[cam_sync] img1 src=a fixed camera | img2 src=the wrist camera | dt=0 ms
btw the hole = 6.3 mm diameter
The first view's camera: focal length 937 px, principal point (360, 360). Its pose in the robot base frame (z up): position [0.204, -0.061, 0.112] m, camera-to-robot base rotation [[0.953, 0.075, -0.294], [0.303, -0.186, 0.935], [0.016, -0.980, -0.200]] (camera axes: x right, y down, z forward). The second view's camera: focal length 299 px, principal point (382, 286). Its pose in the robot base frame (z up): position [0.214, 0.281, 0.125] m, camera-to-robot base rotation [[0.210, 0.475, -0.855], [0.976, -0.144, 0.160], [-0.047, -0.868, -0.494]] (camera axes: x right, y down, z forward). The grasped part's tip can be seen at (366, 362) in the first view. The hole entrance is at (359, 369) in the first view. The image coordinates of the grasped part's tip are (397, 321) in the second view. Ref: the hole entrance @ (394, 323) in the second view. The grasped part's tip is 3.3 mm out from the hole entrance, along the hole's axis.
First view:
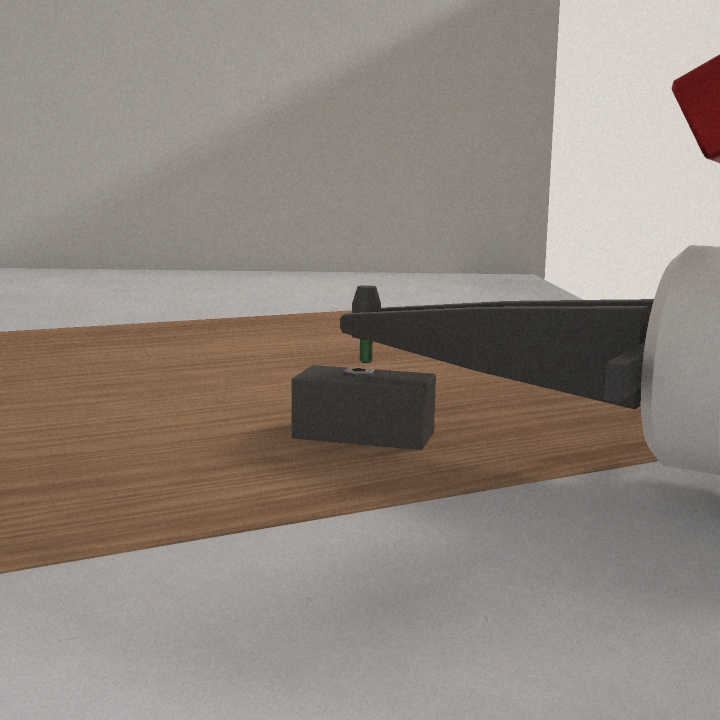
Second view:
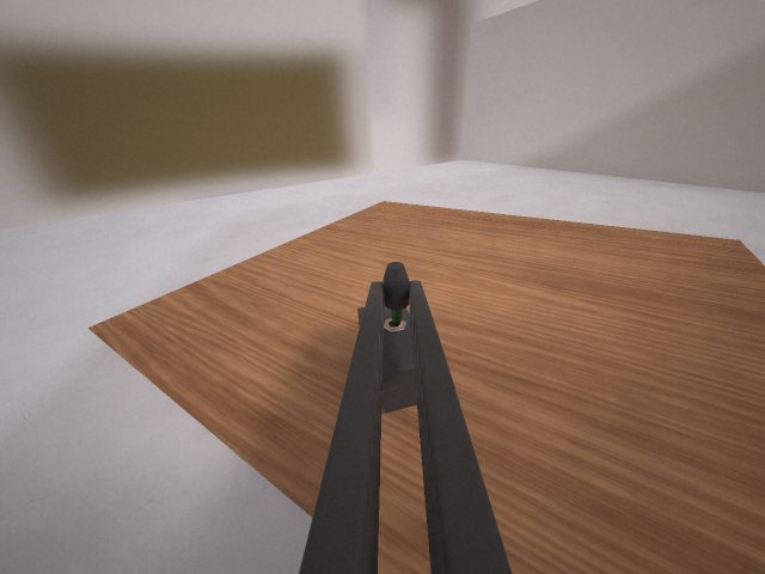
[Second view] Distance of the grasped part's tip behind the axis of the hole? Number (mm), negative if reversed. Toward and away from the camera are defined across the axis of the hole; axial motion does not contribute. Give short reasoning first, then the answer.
The second view: bottom at (397, 321), hole at (394, 323)
The first view: bottom at (366, 362), hole at (359, 369)
Let g be the gap along the axis, d the offset away from the second view's camera, and s the offset to the right in the second view
s ≈ 1.5 mm
In the second view it looks 1.2 mm out along the axis: 0.8 g + 0.6 d = 1.2
In the first view it looks 2.9 mm across the axis (right is positive): -0.86 d + 0.51 s = 2.9
Solving: g = 3.4 mm, d = -2.5 mm
So: -2.5

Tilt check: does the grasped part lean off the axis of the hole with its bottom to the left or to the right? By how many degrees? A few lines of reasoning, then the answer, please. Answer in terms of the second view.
Bottom at (397, 321)
30 mm back along its center line: (395, 269)
If it were straight, that would be at (395, 269)
The difference has a component of 0.1 px to the left
At about 2.12 px/mm, that's 0.1 / 2.12 = 0.0 mm
Its rear end leans asin(0.0 / 30) = 0° that way
So: 0°
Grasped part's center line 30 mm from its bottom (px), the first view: (366, 291)
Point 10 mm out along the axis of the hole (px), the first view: (359, 346)
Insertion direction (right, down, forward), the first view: [-0.02, 0.98, 0.20]
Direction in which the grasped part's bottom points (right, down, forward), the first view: [-0.01, 0.98, 0.20]
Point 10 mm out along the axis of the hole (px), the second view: (393, 308)
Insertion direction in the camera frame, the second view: [0.05, 0.87, 0.49]
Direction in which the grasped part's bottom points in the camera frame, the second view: [0.05, 0.87, 0.49]
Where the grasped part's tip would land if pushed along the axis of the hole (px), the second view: (397, 326)
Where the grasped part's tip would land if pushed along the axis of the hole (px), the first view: (365, 369)
